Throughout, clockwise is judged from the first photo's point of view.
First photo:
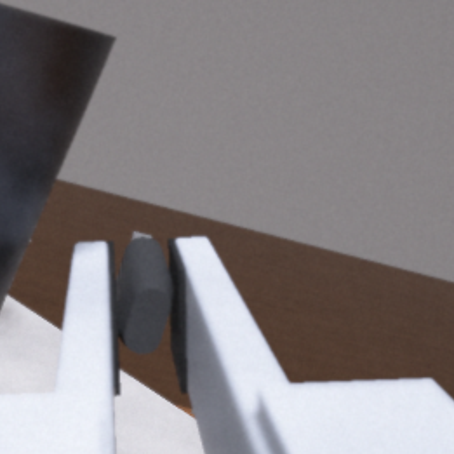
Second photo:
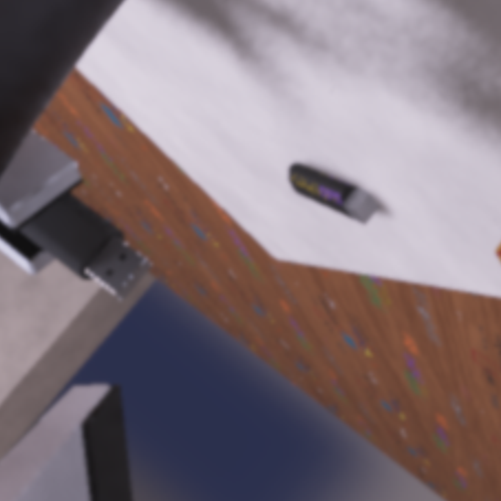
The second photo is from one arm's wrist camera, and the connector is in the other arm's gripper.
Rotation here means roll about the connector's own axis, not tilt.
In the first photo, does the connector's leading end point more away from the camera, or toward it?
Away
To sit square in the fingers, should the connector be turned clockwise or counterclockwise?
Counterclockwise
